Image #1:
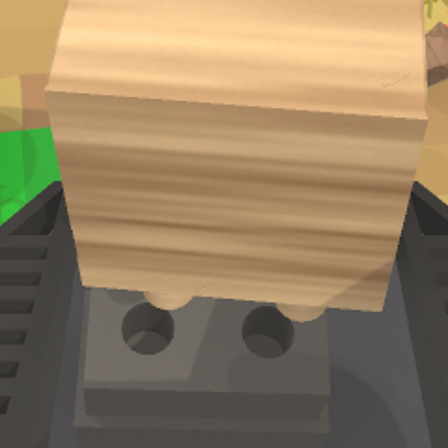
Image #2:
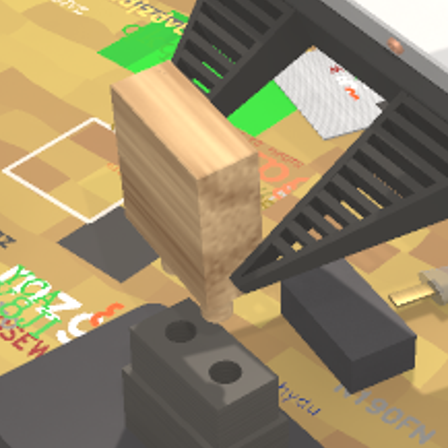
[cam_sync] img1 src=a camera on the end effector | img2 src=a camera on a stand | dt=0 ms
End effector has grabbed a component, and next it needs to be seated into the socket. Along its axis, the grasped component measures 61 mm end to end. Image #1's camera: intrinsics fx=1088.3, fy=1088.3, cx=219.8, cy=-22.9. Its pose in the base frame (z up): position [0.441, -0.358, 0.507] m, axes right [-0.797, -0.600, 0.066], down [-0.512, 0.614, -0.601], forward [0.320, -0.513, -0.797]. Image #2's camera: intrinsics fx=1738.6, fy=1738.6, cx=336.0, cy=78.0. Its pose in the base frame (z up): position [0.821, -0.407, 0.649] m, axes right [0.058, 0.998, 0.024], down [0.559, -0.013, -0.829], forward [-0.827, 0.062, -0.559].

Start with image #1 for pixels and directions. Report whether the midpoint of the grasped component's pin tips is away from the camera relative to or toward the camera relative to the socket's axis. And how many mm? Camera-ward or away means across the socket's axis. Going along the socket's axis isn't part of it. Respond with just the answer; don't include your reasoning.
toward, 0.2 mm
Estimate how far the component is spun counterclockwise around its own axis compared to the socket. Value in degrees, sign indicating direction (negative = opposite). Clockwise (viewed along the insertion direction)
-5
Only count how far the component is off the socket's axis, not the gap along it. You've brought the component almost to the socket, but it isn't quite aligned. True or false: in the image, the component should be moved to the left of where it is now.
True
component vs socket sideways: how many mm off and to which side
3.1 mm, right
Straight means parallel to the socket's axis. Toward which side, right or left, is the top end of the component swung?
left
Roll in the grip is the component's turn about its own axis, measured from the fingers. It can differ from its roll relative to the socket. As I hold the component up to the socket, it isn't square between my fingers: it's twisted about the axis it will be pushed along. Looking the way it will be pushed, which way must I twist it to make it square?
Counterclockwise
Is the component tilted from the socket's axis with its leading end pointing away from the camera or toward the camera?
toward
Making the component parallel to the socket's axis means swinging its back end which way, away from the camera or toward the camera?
toward
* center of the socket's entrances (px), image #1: [208, 330]
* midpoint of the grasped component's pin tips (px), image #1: [235, 291]
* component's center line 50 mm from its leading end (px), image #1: [239, 100]
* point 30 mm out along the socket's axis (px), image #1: [219, 260]
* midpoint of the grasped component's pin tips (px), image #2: [197, 288]
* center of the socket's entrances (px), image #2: [202, 351]
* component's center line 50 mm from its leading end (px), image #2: [185, 150]
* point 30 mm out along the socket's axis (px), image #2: [200, 266]
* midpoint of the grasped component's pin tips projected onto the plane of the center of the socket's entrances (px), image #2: [198, 344]
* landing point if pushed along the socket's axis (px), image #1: [226, 335]
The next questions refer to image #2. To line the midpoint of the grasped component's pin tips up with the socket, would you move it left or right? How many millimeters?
right, 1.1 mm
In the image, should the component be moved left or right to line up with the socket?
Right
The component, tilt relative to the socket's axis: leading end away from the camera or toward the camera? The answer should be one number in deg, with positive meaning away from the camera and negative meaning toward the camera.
6
